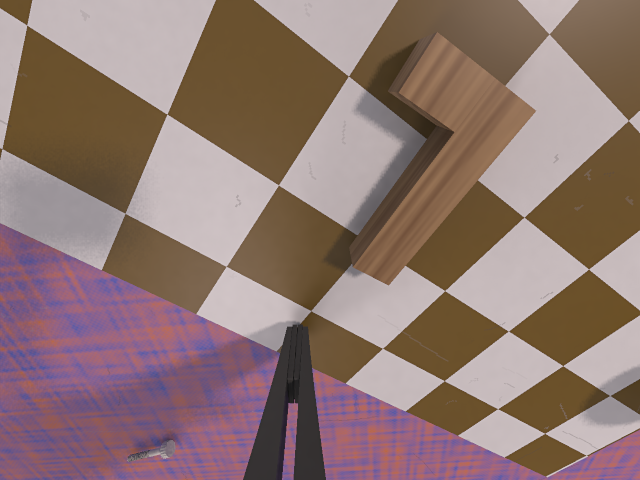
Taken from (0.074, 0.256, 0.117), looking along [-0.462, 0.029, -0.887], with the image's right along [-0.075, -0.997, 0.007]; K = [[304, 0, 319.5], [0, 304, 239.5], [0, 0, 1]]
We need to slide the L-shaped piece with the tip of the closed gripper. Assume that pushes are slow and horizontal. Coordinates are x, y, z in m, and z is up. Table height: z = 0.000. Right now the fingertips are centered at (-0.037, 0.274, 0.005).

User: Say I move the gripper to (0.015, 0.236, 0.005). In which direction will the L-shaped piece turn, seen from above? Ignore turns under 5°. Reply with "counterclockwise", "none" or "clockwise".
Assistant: none

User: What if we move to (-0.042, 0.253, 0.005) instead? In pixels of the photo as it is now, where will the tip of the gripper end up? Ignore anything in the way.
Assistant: (340, 340)

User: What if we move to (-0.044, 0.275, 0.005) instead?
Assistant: (297, 345)
